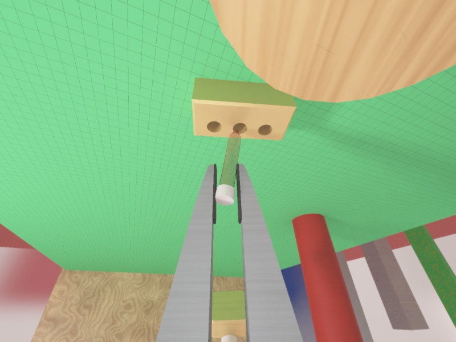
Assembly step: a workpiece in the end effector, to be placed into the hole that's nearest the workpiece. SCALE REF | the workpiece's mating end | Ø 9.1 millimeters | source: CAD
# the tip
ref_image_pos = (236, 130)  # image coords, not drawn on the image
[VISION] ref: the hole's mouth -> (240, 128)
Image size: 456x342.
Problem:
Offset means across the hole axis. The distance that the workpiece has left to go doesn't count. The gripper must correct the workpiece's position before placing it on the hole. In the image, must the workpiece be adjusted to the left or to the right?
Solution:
To the right

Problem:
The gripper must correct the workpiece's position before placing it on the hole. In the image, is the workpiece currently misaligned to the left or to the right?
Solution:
To the left

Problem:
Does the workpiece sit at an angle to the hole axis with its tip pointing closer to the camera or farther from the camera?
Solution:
farther

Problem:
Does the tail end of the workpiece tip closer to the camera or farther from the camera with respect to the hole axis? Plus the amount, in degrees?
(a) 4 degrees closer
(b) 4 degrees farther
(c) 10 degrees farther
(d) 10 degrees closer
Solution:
a
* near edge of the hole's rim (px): (239, 123)
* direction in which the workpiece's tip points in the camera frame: [0.14, -0.77, 0.62]
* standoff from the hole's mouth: 3 mm
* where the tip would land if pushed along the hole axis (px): (236, 128)
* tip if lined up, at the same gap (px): (240, 131)
